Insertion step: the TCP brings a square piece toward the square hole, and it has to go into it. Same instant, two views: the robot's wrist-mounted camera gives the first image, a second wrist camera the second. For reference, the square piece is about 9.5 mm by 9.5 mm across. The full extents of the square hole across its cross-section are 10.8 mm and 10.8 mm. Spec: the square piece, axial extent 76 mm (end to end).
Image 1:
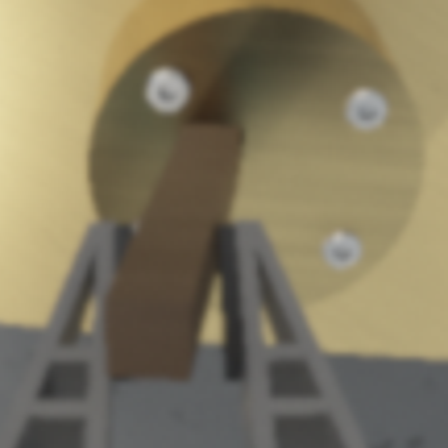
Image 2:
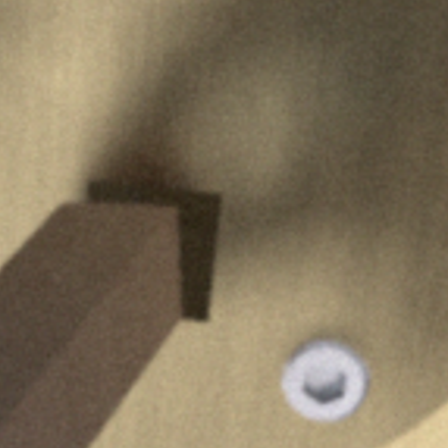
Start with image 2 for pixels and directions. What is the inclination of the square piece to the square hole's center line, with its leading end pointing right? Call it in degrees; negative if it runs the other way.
8

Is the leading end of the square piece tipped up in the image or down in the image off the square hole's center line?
up

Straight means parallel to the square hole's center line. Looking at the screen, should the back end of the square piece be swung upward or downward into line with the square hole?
upward

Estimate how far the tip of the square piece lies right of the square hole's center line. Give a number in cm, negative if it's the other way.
-0.2

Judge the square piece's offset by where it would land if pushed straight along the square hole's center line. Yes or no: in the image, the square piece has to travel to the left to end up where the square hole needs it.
No

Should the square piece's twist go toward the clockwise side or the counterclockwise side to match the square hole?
clockwise

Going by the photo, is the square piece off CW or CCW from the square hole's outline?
It's off 6° CCW.
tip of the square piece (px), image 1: [211, 152]
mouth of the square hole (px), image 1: [210, 155]
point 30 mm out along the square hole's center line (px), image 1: [215, 237]
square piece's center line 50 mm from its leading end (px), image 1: [176, 256]
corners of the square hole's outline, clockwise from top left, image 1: [182, 123], [245, 129], [237, 186], [175, 180]
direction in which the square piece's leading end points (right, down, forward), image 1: [0.17, -0.20, 0.96]
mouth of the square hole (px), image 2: [149, 252]
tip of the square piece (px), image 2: [122, 260]
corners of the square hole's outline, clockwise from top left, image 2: [88, 179], [222, 193], [208, 323], [79, 307]
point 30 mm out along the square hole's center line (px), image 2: [68, 381]
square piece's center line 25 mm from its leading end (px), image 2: [4, 404]
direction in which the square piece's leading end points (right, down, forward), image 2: [0.40, -0.54, 0.74]
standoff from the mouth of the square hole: 0.3 cm
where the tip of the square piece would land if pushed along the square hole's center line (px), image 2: [128, 250]
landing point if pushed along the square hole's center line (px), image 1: [211, 146]
